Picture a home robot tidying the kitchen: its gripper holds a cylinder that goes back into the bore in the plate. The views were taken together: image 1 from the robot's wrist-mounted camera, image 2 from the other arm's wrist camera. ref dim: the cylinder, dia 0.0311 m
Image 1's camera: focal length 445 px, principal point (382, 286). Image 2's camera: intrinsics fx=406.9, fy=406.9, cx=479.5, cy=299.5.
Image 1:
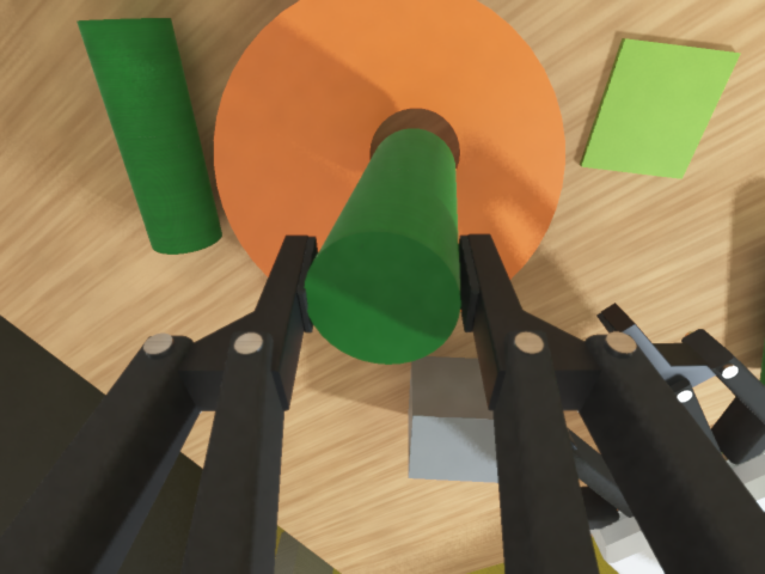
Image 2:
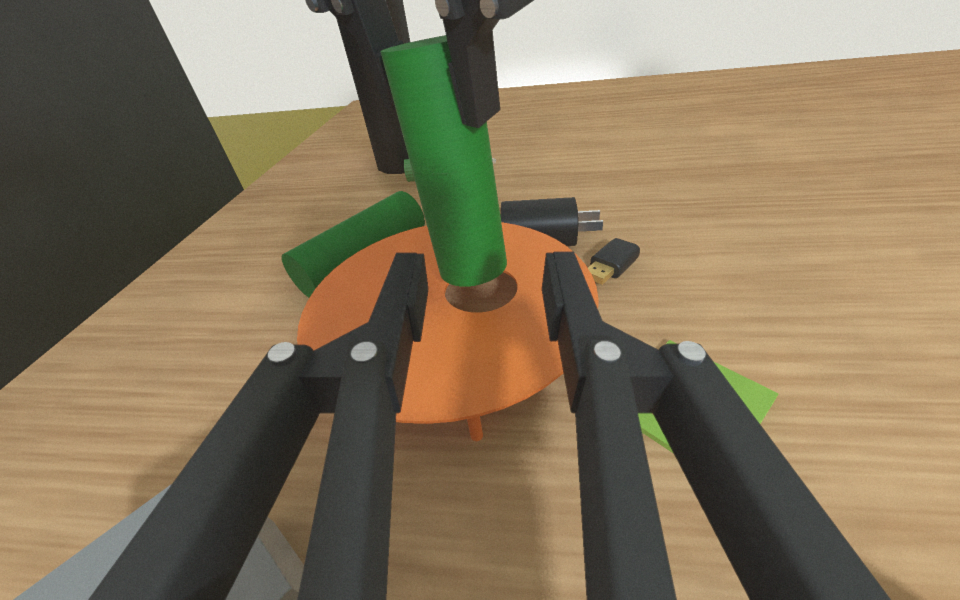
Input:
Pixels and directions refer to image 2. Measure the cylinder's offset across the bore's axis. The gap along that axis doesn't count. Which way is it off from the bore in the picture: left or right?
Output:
Left

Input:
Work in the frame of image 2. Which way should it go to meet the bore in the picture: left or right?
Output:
Right

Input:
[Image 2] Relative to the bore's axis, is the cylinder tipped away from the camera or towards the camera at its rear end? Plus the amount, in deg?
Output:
3° away

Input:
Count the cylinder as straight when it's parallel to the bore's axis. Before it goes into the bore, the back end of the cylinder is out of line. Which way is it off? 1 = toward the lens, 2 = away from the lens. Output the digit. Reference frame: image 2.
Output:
2

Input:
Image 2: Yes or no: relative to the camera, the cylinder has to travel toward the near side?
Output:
No

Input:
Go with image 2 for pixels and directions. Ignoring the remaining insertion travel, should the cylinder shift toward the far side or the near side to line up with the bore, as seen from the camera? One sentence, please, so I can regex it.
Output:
It should shift toward the far side.

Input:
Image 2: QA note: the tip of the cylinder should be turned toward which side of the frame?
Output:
Left
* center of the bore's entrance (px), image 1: (414, 156)
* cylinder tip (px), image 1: (412, 172)
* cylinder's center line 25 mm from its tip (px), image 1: (407, 195)
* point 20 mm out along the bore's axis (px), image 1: (415, 171)
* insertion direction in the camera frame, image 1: [0.05, -0.52, 0.86]
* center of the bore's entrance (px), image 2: (480, 288)
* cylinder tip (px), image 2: (473, 266)
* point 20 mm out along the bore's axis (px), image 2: (476, 253)
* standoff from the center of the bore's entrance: 13.8 mm
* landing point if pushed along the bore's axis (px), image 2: (476, 290)
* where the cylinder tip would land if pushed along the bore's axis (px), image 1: (412, 162)
